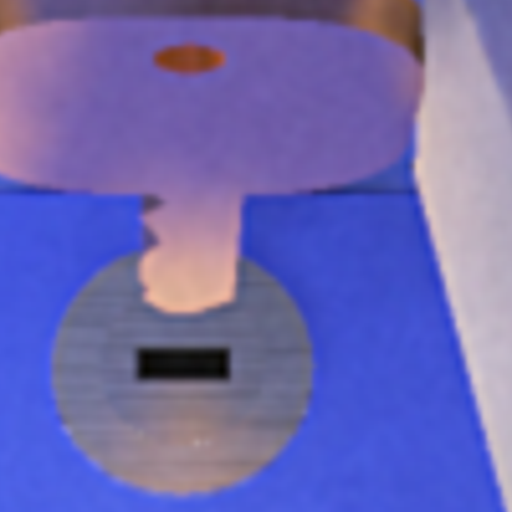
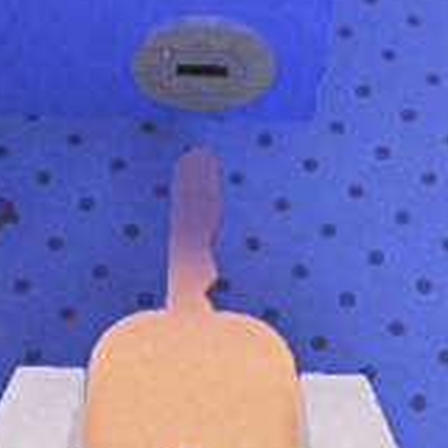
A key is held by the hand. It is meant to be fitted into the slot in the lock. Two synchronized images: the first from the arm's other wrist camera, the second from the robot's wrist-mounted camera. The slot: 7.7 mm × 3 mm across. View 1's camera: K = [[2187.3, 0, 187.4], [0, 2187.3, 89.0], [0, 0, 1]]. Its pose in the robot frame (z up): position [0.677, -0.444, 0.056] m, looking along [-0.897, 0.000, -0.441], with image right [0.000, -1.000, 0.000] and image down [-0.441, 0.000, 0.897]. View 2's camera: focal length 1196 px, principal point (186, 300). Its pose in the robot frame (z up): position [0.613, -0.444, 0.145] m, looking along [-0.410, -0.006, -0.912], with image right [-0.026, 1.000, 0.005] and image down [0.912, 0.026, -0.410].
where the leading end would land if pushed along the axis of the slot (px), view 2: (202, 74)
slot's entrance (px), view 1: (182, 364)
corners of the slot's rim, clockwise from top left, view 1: (134, 346), (229, 346), (230, 382), (134, 382)
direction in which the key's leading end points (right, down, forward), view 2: [0.04, -0.89, 0.46]
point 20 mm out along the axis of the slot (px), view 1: (181, 274)
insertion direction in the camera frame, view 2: [0.03, -0.91, 0.41]
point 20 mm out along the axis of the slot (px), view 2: (199, 188)
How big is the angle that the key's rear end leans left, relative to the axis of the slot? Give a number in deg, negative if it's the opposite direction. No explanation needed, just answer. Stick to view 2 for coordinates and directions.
+1
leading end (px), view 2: (200, 152)
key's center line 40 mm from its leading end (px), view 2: (190, 410)
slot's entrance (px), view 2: (202, 70)
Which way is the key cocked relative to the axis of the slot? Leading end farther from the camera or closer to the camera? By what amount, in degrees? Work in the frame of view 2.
farther, 3°
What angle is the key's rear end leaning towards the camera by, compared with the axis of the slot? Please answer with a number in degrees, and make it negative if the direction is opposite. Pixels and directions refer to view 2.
+3
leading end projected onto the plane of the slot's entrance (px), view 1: (182, 353)
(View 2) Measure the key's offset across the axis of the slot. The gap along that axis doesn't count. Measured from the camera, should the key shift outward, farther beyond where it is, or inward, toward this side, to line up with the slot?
Inward
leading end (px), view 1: (182, 293)
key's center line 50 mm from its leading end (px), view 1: (189, 12)
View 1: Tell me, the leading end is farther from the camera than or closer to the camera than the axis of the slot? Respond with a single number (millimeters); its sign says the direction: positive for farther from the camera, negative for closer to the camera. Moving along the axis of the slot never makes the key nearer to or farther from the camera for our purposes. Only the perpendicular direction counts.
+1
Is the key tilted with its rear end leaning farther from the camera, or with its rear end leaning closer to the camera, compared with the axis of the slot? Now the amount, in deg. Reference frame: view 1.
closer, 3°
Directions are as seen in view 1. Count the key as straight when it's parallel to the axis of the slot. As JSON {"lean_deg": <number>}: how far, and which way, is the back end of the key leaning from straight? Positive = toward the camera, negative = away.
{"lean_deg": 3}
